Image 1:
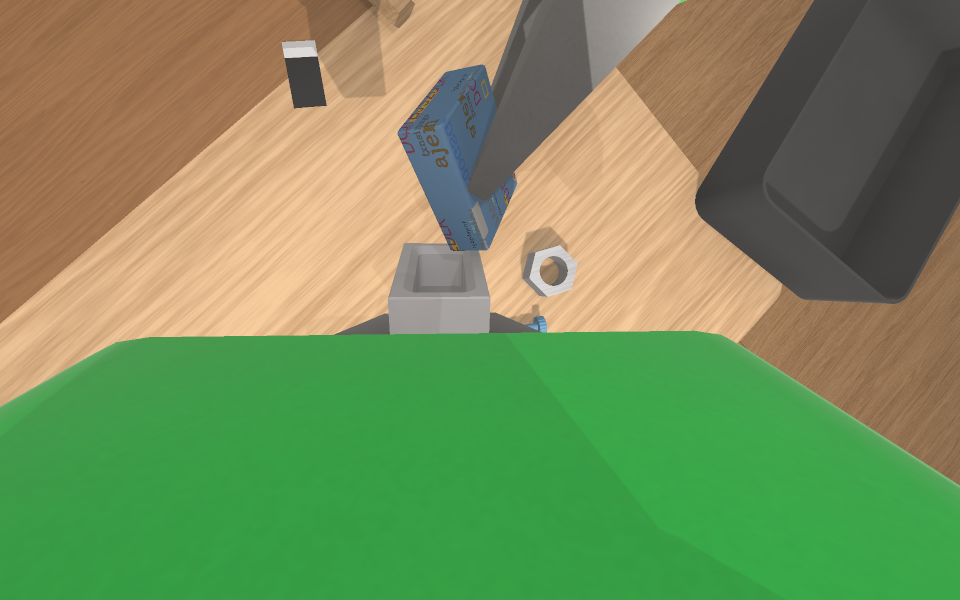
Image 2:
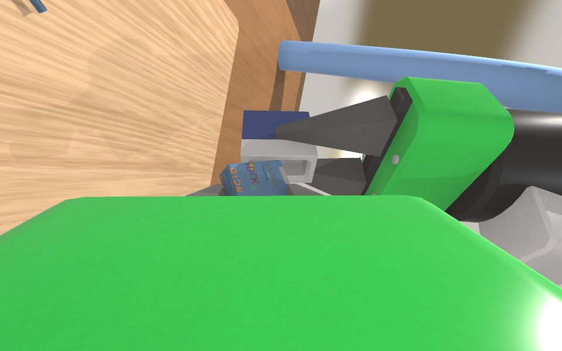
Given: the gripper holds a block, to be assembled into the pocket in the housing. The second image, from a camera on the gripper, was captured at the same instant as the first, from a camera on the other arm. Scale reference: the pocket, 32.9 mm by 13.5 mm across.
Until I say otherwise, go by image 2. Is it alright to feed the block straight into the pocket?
Not yet. Tilt the block's tail end 19° left and 22° to the near side, pivoting on its leading end. Twist it 26° counterclockwise, as seen from its tail end. Move the block 15 mm right and 14 mm to the far side. Then push it straight in.

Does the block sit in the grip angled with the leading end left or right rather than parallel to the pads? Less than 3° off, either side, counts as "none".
Left

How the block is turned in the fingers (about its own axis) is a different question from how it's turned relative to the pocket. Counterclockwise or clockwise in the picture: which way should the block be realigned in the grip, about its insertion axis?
counterclockwise

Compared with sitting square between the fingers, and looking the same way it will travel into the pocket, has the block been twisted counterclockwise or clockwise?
clockwise

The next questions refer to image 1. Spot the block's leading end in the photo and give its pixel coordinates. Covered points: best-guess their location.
(485, 215)

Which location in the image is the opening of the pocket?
(440, 265)

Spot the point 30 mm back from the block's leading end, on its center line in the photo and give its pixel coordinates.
(451, 119)

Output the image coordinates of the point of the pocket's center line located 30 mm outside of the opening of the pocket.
(439, 149)

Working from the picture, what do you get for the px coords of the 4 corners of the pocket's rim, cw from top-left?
(418, 247), (462, 247), (468, 289), (411, 289)

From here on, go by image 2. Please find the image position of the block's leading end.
(251, 167)

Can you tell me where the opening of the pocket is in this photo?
(278, 170)

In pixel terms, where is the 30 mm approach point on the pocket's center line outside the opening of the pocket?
(281, 214)

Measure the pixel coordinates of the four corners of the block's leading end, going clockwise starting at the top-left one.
(228, 164), (279, 160), (269, 169), (219, 175)

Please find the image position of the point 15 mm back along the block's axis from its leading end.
(260, 194)

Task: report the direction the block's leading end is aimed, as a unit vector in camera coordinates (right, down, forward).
[-0.36, -0.89, 0.29]

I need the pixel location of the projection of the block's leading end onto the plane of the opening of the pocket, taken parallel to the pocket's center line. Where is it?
(251, 153)

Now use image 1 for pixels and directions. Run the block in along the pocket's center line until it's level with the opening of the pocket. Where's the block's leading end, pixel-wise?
(484, 248)

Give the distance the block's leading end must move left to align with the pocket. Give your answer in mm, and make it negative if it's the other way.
13

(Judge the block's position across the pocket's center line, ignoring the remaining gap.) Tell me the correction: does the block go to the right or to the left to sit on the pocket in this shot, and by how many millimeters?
To the left, 13 millimeters
